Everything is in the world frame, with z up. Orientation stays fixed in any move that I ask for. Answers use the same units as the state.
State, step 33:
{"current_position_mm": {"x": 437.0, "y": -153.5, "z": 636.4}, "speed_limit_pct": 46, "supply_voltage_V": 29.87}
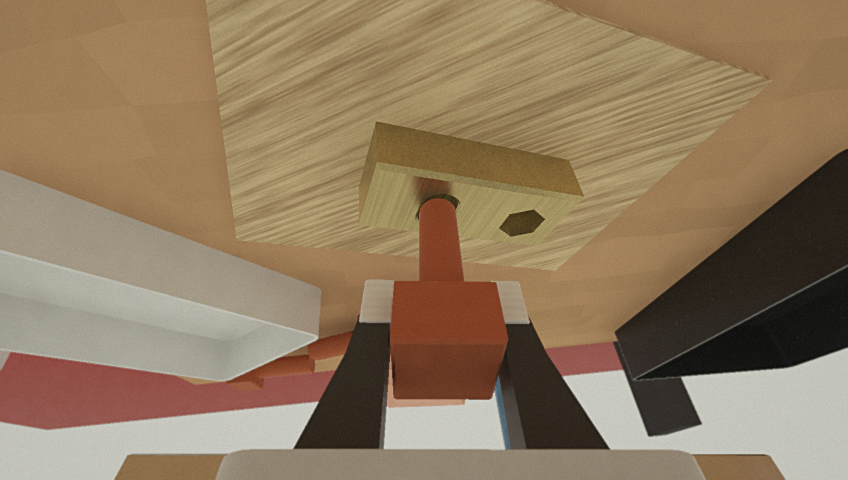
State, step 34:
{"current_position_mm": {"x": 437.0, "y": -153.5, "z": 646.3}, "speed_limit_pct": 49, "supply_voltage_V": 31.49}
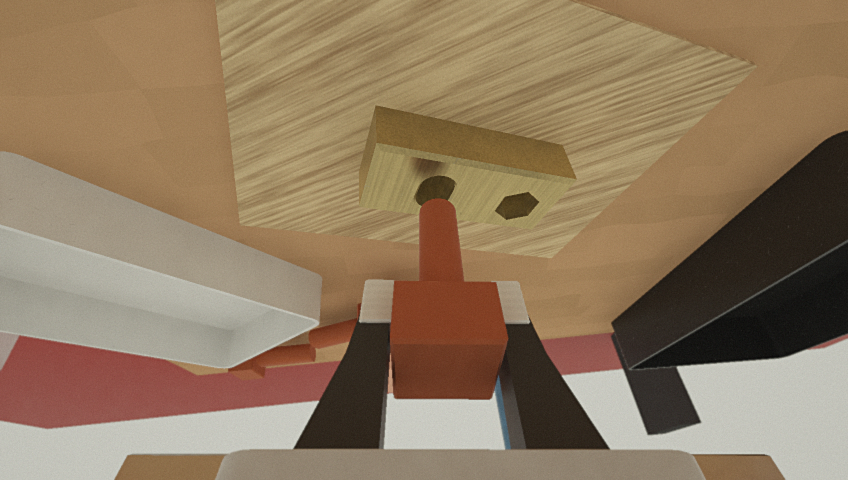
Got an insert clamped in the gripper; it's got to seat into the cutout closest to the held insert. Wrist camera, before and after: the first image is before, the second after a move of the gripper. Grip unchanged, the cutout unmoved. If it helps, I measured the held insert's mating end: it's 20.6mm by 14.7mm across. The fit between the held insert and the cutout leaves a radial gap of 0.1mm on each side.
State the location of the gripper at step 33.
{"x": 437.0, "y": -153.5, "z": 636.4}
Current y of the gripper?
-153.5
